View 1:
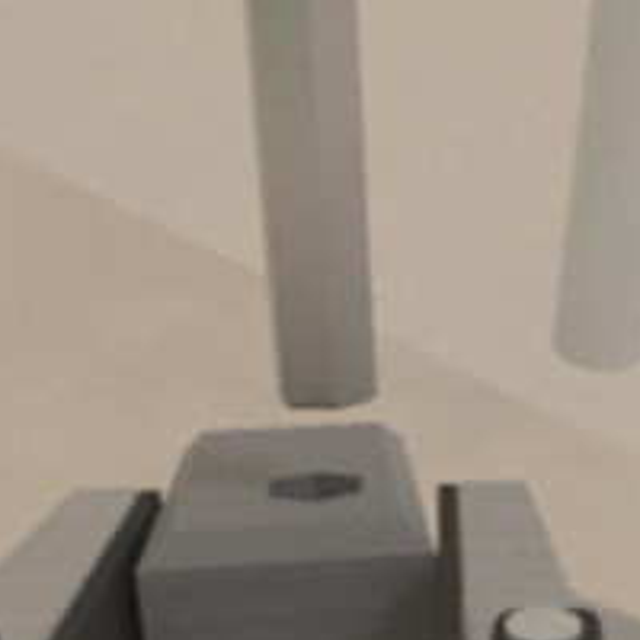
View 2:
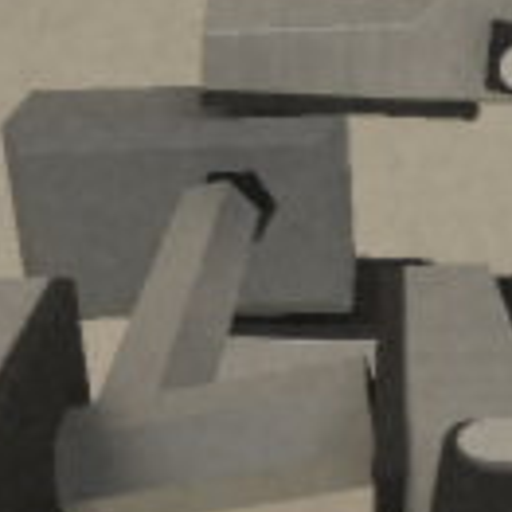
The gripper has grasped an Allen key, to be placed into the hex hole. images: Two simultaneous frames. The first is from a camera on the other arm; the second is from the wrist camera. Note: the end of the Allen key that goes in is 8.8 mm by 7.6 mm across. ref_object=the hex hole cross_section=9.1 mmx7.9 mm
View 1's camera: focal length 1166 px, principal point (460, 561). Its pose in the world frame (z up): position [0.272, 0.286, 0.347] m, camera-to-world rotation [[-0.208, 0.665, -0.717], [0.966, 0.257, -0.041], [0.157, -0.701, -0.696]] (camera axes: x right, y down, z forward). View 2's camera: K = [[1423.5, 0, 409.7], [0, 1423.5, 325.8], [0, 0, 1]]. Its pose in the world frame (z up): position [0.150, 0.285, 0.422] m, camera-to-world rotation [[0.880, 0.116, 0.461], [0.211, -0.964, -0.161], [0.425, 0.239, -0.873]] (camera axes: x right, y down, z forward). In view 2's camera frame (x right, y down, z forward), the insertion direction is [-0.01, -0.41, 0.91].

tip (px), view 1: (326, 400)
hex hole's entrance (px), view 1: (314, 486)
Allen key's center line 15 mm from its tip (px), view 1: (313, 209)
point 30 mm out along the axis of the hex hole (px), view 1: (286, 97)
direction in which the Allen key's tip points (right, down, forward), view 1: [0.03, 0.94, 0.35]
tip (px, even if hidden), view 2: (216, 218)
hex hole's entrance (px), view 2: (234, 207)
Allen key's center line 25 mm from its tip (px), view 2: (181, 321)
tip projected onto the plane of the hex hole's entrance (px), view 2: (224, 194)
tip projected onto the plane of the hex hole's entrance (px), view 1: (332, 482)
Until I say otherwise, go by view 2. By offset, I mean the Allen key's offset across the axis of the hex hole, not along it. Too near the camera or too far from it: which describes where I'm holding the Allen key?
Too near the camera.
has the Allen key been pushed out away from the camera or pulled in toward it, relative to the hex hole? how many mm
pulled in toward the camera, 1.0 mm
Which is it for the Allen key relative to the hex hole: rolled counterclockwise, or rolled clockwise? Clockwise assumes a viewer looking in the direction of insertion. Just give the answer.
counterclockwise
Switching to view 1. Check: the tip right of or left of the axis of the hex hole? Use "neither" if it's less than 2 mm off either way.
neither
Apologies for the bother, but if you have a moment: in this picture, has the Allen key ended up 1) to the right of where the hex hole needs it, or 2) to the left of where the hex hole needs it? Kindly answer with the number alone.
1
